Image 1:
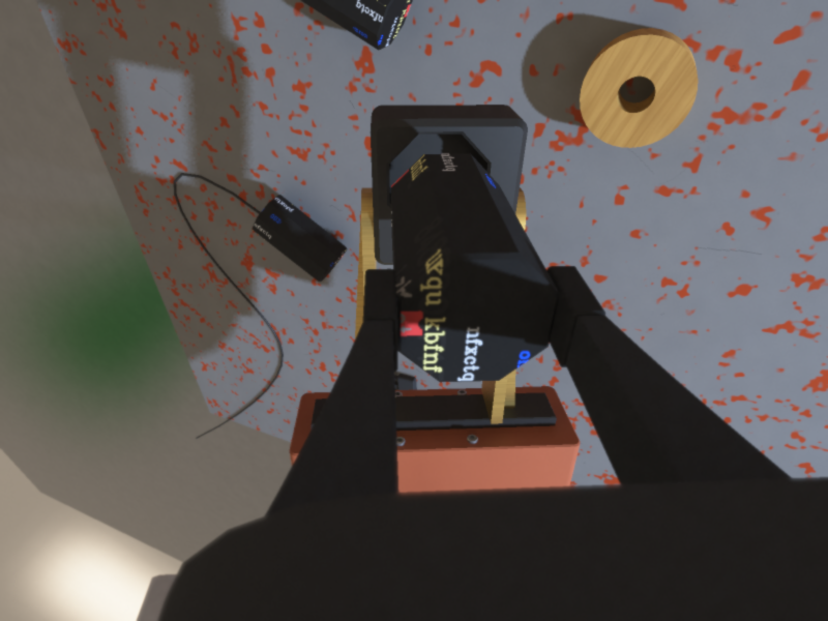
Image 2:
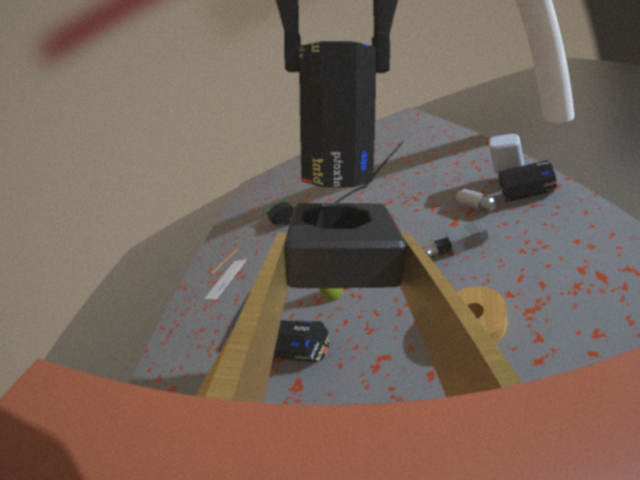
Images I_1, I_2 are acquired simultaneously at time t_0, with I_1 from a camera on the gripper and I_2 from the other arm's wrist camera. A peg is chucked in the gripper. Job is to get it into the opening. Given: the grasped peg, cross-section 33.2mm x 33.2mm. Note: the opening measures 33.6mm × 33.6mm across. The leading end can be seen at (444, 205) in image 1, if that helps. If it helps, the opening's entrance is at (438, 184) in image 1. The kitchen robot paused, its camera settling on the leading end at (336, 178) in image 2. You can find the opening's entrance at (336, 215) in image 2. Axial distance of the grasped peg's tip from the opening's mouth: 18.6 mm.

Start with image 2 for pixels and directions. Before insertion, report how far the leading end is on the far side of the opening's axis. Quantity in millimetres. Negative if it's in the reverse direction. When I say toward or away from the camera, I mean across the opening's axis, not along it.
0.0
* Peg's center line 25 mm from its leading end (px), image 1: (453, 242)
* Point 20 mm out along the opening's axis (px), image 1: (444, 207)
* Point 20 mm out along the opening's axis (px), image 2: (336, 176)
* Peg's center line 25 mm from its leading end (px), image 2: (337, 127)
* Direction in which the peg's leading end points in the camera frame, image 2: [0.01, 0.91, 0.42]
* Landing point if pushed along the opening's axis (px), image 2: (336, 215)
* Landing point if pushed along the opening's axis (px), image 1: (438, 184)
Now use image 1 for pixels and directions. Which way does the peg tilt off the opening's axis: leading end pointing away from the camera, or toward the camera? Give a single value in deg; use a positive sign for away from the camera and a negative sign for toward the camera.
0
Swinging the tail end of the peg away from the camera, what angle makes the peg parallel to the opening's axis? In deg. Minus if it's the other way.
0
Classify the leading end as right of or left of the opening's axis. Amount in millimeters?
0.0 mm
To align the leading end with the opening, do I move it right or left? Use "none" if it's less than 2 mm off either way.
none
